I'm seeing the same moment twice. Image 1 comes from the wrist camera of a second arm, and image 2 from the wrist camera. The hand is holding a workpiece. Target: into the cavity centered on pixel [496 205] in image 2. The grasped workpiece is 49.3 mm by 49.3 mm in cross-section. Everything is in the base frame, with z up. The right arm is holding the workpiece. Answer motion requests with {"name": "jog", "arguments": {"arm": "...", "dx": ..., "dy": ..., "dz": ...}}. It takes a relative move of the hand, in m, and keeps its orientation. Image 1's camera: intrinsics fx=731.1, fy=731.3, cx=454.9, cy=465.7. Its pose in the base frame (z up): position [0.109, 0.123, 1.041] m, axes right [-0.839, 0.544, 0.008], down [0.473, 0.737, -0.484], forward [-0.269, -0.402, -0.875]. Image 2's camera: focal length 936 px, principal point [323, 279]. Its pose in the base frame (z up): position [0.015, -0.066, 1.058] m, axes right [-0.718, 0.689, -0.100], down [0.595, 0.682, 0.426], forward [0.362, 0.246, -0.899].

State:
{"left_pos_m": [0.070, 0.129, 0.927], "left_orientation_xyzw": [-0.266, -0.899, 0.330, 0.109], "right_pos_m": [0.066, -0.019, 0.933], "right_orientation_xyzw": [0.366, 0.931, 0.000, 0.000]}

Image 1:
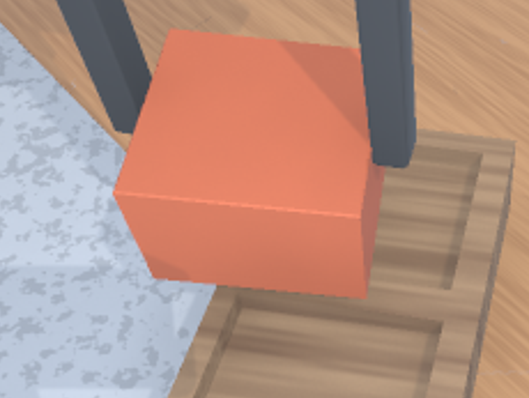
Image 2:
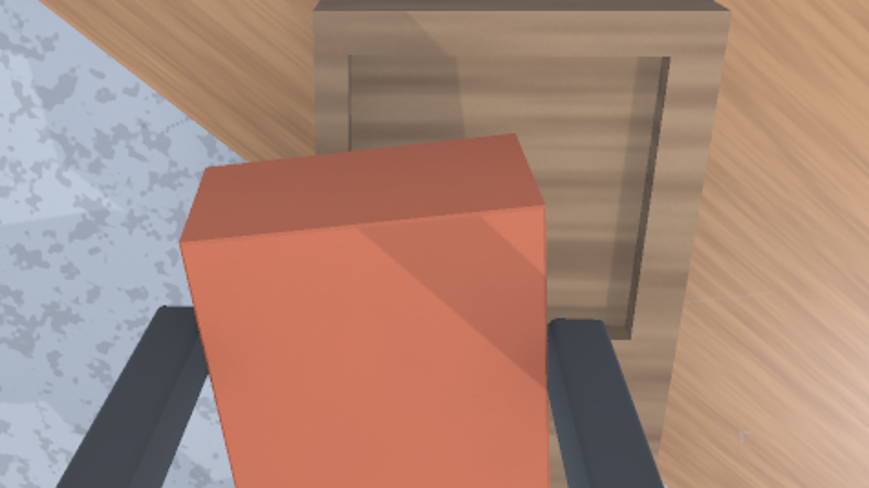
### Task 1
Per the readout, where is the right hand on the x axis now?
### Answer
0.066 m

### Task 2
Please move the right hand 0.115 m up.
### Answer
{"name": "jog", "arguments": {"arm": "right", "dx": 0.000, "dy": 0.000, "dz": 0.115}}

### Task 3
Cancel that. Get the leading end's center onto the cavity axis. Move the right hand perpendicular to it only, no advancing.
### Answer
{"name": "jog", "arguments": {"arm": "right", "dx": -0.023, "dy": 0.005, "dz": 0.000}}
